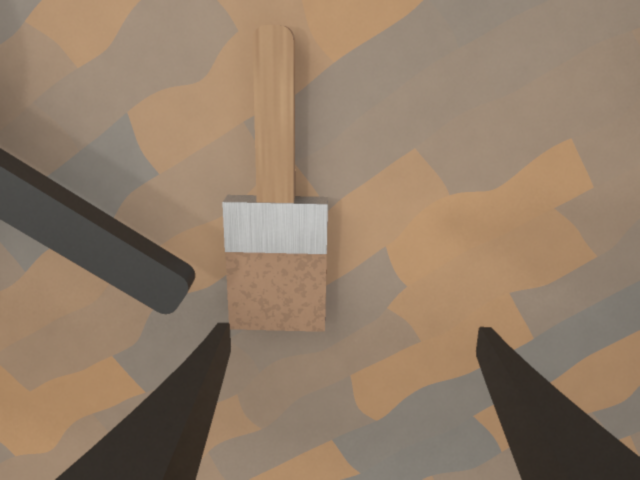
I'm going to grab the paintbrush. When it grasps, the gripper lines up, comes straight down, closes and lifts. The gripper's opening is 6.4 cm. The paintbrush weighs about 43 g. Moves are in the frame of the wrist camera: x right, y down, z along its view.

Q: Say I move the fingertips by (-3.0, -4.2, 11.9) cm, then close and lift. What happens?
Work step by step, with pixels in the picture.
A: Open fingertips: (208, 203) and (343, 204)
Their height above the table: 1.8 cm
Way in: clear.
Between the pads: nothing. They close 0.5 cm short of it.
Answer: The fingers miss it, and close on air.

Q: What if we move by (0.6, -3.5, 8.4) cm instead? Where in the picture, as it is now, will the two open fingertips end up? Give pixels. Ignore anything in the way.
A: (279, 215) and (434, 217)

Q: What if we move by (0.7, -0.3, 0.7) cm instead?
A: (261, 321) and (497, 325)

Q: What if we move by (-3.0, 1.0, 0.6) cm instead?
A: (124, 369) and (360, 374)

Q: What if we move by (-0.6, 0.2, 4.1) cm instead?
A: (232, 320) and (424, 323)

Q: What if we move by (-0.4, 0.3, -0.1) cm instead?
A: (216, 348) and (464, 352)

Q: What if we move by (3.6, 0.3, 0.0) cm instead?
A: (367, 345) and (615, 349)
